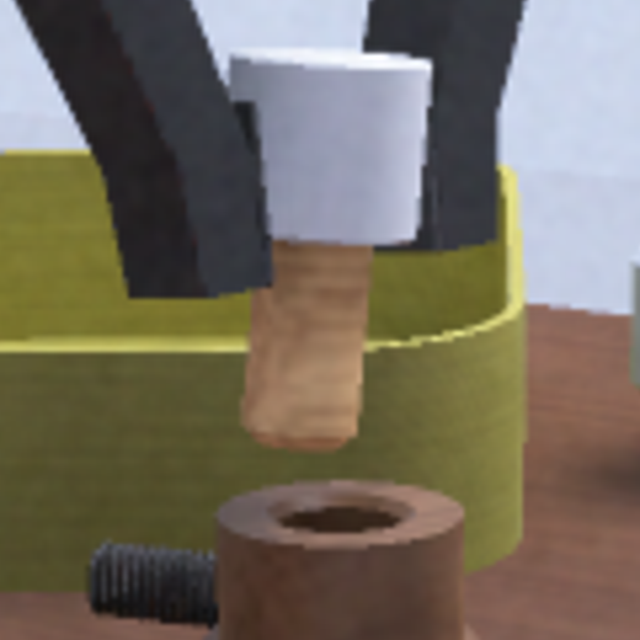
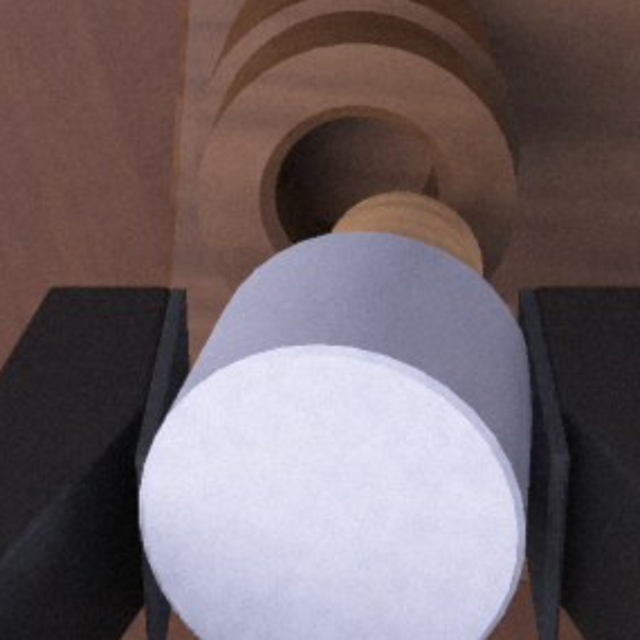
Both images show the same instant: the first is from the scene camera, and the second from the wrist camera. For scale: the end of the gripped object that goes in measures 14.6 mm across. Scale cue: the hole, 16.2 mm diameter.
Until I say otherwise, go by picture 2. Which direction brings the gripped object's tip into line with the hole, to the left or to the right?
Left
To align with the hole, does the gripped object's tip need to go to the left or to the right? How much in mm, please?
Left, 4.4 mm
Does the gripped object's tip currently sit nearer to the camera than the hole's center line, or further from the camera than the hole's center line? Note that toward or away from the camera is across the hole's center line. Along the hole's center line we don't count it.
Further
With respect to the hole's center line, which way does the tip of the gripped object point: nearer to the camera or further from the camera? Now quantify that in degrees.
Nearer, 1°
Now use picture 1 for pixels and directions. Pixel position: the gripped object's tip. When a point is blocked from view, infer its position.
(298, 443)
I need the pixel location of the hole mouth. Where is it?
(340, 512)
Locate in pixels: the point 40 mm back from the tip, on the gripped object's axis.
(324, 126)
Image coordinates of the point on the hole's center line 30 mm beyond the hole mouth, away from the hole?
(340, 282)
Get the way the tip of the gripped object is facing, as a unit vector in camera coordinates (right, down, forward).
[-0.05, 0.97, 0.23]
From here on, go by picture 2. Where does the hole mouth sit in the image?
(356, 200)
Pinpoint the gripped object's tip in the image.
(405, 259)
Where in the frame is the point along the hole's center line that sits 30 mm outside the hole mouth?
(356, 311)
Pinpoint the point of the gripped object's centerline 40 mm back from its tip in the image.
(346, 464)
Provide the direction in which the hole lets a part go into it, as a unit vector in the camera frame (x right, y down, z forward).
[0.00, -0.24, 0.97]
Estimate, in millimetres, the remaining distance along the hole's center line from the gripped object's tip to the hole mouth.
9.3 mm
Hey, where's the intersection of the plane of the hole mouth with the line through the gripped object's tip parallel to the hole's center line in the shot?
(402, 228)
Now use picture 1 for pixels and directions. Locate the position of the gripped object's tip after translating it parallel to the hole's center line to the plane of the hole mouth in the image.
(298, 514)
